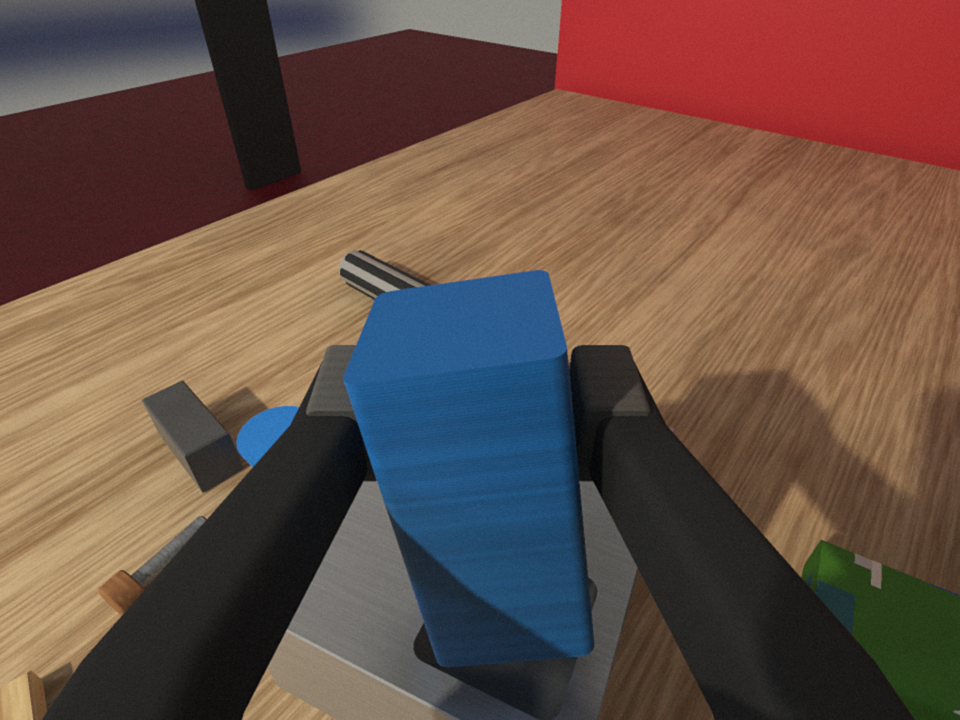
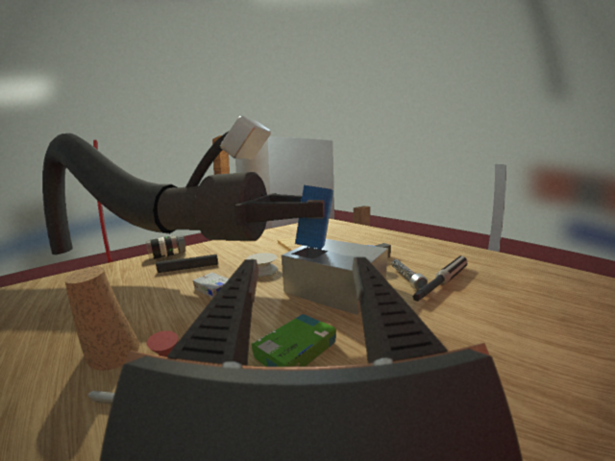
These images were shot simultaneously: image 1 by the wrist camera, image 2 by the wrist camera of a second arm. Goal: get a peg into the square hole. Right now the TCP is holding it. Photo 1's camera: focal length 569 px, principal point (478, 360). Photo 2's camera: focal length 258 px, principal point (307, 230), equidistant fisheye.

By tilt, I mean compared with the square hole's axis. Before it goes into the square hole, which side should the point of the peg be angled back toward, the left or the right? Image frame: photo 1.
It should be angled back toward the left.

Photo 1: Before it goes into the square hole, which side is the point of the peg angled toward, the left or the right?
It's angled toward the right.

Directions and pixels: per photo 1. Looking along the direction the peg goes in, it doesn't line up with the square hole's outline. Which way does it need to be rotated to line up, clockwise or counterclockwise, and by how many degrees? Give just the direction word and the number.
clockwise 25

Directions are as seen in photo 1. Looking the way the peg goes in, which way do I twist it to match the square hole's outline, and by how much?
Clockwise, 25°

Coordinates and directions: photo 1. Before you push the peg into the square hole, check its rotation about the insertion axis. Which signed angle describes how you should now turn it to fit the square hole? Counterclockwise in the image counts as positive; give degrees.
-25°

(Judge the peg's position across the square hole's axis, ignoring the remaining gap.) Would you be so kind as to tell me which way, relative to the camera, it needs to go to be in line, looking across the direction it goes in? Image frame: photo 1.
Toward the camera

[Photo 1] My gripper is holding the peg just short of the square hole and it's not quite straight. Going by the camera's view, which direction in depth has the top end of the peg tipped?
Away from the camera
